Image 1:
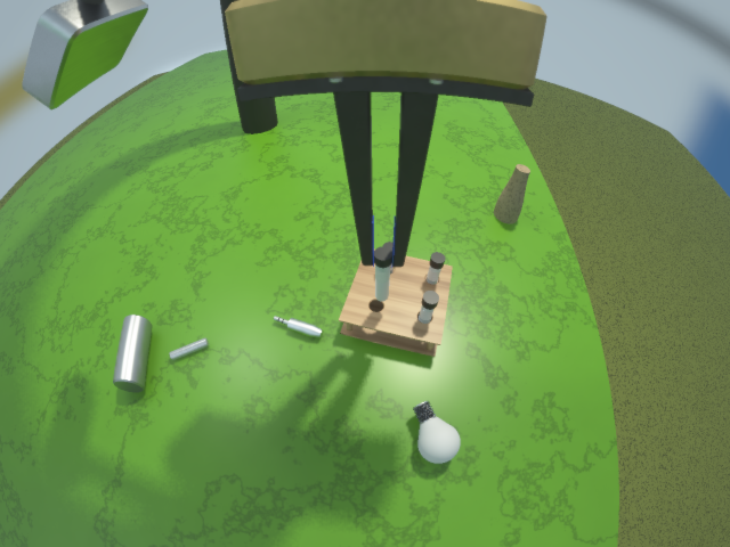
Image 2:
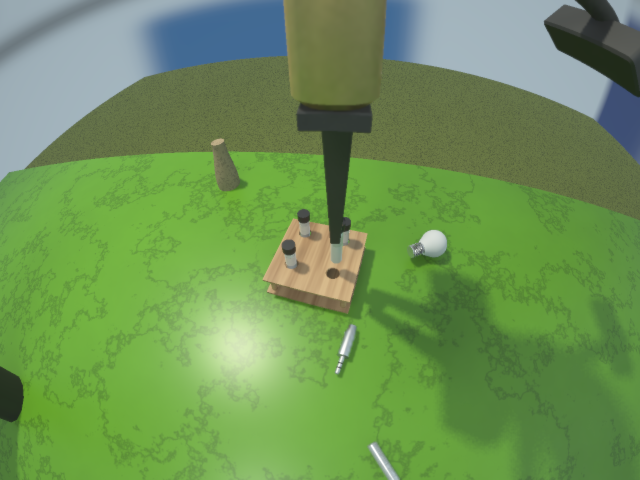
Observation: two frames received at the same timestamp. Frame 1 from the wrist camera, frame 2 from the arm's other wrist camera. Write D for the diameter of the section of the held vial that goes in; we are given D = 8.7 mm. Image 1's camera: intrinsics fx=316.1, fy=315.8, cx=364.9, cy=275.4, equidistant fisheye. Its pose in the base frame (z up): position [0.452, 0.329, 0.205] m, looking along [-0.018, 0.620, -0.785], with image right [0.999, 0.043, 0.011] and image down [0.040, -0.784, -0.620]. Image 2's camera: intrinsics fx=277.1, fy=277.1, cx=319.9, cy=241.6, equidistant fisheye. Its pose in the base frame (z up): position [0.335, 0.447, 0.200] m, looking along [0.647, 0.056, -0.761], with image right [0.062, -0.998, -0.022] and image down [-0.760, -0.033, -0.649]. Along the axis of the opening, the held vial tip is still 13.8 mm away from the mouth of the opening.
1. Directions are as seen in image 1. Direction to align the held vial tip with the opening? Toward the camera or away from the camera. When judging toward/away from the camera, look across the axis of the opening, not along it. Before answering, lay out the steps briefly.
Image 1: tip at (381, 296), opening at (376, 305)
Image 2: tip at (336, 259), opening at (332, 273)
Let g be the gap along the axis, d the offset away from image 1's camera, and s the offset to the right in image 1
s ≈ 3.2 mm
In image 1 it looks 5.9 mm out along the axis: 0.55 g + 0.84 d - 0.01 s = 5.9
In image 2 it looks 2.1 mm across the axis (right is positive): -1.0 d + 0.06 s = 2.1
Solving: g = 13.7 mm, d = -1.9 mm
=> away
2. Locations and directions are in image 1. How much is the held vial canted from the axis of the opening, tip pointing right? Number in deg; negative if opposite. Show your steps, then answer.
Tip at (381, 296)
30 mm back along its center line: (382, 267)
If it were straight, that would be at (384, 267)
The difference has a component of 1.8 px left
At about 1.72 px/mm, that's 1.8 / 1.72 = 1.0 mm
Its upper end leans asin(1.0 / 30) = 2° that way, so its tip points right
=> 2
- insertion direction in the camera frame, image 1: [-0.01, 0.62, 0.78]
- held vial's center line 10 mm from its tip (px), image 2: (336, 251)
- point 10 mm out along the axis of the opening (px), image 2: (333, 265)
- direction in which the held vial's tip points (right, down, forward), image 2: [0.02, 0.62, 0.78]
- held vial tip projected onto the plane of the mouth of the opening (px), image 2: (335, 269)
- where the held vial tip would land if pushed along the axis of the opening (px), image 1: (380, 307)
